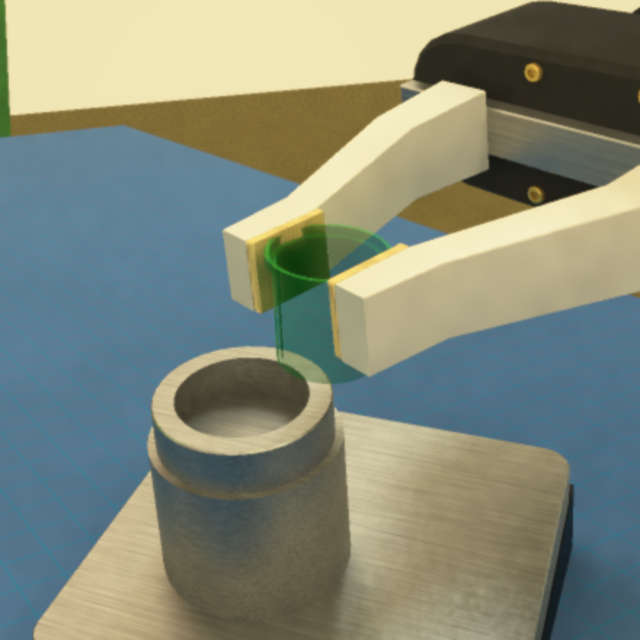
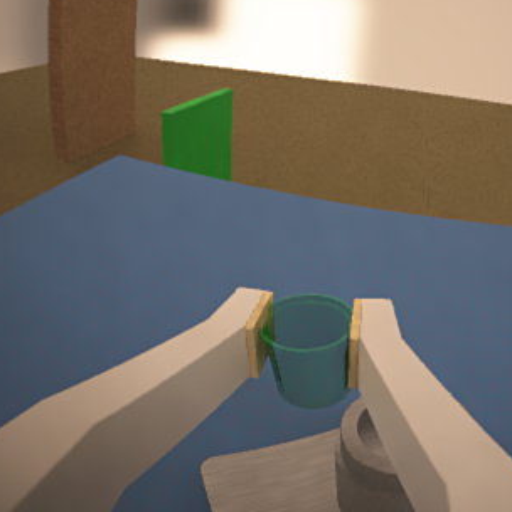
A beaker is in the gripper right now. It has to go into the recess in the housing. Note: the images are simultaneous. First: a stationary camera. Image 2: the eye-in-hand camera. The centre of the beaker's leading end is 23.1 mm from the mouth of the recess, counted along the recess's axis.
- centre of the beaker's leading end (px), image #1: x=326, y=355
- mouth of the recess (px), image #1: x=241, y=395
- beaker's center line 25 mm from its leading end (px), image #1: x=328, y=252
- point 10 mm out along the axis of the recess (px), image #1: x=238, y=360
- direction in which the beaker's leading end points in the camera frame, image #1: [0.02, 0.94, 0.34]
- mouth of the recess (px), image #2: x=407, y=425
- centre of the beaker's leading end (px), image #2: x=314, y=383
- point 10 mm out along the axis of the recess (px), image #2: x=409, y=406
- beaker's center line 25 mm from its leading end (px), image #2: x=306, y=320
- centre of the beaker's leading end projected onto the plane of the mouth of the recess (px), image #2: x=317, y=430
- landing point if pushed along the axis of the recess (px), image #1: x=332, y=443

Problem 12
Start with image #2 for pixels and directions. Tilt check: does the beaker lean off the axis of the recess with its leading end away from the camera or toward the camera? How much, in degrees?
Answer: away, 3°

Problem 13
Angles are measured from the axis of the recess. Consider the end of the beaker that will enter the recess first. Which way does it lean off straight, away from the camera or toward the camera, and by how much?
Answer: Away from the camera, 3°

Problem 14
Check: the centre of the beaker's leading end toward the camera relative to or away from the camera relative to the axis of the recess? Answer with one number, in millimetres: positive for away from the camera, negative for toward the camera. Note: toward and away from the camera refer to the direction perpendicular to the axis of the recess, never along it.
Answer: -3.0

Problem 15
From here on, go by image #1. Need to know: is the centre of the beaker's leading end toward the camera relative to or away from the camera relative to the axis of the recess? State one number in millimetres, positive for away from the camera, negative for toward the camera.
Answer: -21.4
